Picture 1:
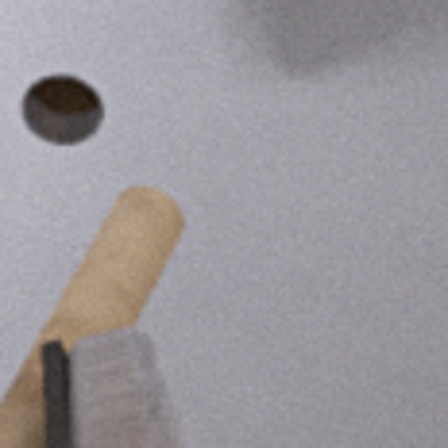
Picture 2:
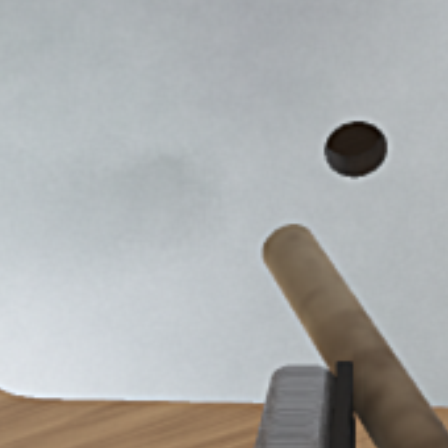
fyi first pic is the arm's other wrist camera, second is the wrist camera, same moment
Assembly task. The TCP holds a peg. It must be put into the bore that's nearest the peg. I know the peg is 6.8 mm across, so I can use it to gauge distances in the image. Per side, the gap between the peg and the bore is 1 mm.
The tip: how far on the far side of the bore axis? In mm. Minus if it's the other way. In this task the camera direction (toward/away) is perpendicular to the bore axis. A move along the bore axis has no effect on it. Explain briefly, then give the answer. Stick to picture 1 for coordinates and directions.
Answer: Picture 1: tip at (151, 212), bore at (62, 110)
Picture 2: tip at (287, 246), bore at (356, 149)
Let g be the gap along the axis, d the offset away from picture 1's camera, and s the offset to the right in picture 1
s ≈ 10.2 mm
In picture 1 it looks 7.8 mm out along the axis: 0.52 g + 0.85 d - 0.05 s = 7.8
In picture 2 it looks 9.5 mm out along the axis: 0.49 g - 0.73 d - 0.48 s = 9.5
Solving: g = 23.0 mm, d = -4.3 mm
Answer: -4.3
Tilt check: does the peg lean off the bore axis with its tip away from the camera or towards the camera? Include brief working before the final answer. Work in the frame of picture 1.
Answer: If it were straight, the peg would be seen about 35° from end-on
It's seen about 41° from end-on
Its back end leans 41 - 35 = 6° away from the camera, so its tip points towards the camera
Answer: towards
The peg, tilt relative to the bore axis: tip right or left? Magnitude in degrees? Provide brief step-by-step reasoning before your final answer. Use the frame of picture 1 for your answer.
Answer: Tip at (151, 212)
30 mm back along its center line: (34, 429)
If it were straight, that would be at (129, 428)
The difference has a component of 93.9 px left
At about 12.76 px/mm, that's 93.9 / 12.76 = 7.4 mm
Its back end leans asin(7.4 / 30) = 14° that way, so its tip points right
Answer: right, 14°
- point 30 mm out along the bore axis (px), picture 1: (29, 278)
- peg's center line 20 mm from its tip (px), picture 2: (346, 337)
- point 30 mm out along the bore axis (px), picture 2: (384, 268)
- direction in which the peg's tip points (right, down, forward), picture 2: [-0.41, -0.43, 0.81]
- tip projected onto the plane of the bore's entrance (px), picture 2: (275, 157)
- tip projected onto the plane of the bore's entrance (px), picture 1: (163, 89)
